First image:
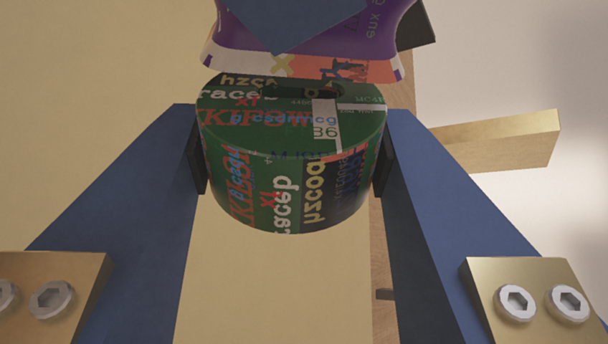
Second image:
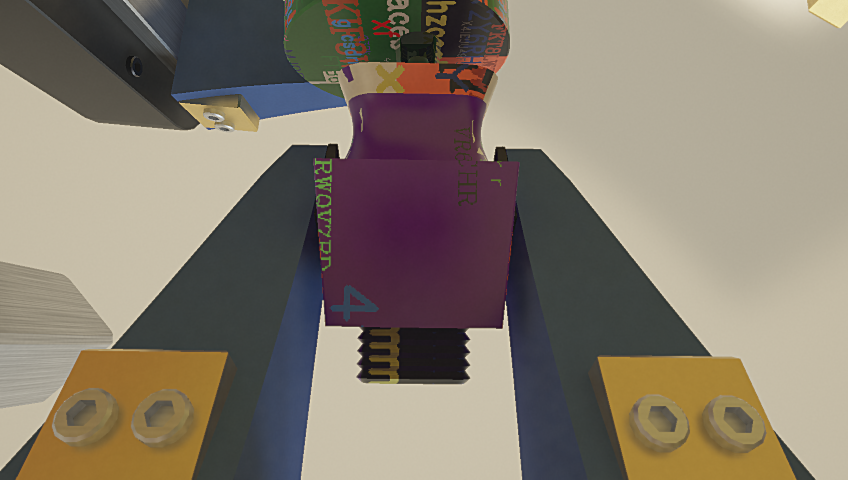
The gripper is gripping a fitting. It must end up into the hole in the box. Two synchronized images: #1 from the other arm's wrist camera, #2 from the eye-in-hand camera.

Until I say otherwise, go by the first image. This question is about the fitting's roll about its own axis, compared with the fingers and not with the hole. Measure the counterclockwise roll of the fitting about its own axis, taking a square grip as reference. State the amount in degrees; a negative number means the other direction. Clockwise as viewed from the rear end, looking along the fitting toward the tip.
0
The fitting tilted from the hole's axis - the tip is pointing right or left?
Left
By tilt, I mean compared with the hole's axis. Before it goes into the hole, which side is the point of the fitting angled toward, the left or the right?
It's angled toward the left.
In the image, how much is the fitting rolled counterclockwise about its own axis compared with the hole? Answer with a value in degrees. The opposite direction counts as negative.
0
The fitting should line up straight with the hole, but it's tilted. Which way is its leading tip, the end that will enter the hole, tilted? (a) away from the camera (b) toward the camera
a
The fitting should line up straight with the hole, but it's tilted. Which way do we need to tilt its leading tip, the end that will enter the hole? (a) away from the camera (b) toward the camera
b
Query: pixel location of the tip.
(300, 83)
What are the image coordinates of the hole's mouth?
(299, 89)
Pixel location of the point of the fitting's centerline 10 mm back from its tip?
(303, 46)
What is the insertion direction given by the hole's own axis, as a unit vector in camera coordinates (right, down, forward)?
[-0.04, 0.74, 0.67]
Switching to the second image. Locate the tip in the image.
(418, 69)
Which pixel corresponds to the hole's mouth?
(418, 62)
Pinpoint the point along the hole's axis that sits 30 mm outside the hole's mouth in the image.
(421, 195)
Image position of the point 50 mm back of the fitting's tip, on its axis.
(414, 300)
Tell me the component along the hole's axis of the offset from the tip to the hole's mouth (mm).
2 mm
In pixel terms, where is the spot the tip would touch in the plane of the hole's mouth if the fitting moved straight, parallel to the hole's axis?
(417, 63)
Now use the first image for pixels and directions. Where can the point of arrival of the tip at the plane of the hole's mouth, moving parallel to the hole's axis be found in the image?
(300, 89)
